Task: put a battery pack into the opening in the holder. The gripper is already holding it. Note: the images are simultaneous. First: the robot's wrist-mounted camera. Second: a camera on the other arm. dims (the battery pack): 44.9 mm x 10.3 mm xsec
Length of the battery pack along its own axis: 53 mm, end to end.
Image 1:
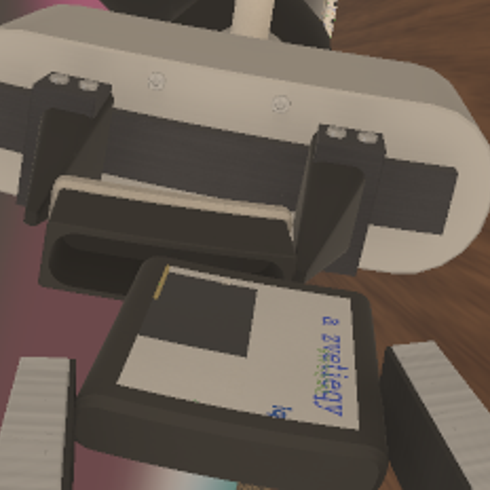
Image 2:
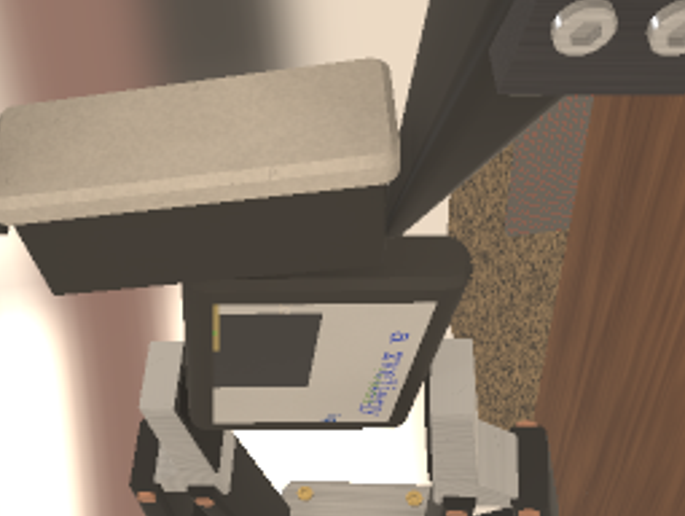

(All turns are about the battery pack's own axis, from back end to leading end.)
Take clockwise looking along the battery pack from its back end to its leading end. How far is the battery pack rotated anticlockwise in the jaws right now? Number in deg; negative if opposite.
-8

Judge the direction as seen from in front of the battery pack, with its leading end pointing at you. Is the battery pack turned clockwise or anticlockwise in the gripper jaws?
Anticlockwise

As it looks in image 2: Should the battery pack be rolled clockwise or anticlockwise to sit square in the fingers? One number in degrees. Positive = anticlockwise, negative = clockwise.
-8
